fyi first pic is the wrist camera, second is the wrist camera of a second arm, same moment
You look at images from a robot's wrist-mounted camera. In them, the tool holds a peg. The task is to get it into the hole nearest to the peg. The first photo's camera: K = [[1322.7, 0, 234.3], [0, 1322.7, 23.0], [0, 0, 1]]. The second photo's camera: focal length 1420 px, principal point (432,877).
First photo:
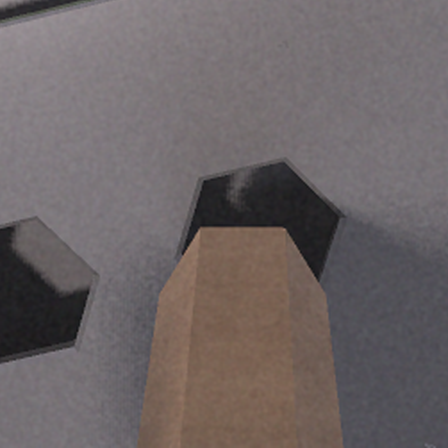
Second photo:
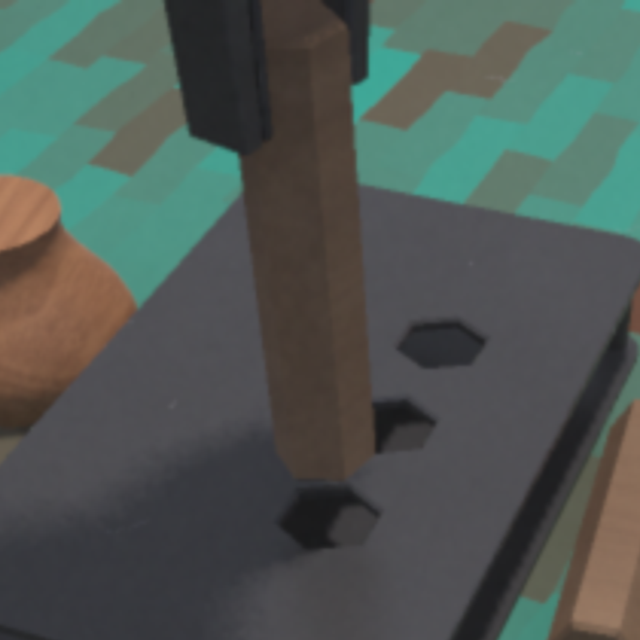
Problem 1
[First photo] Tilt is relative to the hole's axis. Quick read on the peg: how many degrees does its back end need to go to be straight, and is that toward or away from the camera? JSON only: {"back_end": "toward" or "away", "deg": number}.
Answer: {"back_end": "toward", "deg": 2.2}
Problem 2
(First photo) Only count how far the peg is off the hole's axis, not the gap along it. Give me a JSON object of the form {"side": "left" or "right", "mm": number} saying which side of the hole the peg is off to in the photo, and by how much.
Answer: {"side": "left", "mm": 2}
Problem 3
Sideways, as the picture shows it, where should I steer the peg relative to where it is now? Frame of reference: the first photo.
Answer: Further right
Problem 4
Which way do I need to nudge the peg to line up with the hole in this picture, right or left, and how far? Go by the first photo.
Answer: Right, 2 mm
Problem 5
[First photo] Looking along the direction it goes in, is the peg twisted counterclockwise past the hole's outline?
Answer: No.
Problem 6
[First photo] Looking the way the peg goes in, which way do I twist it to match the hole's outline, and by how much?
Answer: Counterclockwise, 14.0°
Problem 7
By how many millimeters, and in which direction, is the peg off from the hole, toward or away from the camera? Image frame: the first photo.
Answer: 1 mm away from the camera
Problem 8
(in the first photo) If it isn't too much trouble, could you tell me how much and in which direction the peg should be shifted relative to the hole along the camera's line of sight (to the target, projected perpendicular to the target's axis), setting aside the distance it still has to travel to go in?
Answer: 1 mm toward the camera
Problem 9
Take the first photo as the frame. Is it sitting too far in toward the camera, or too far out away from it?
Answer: Too far out away from it
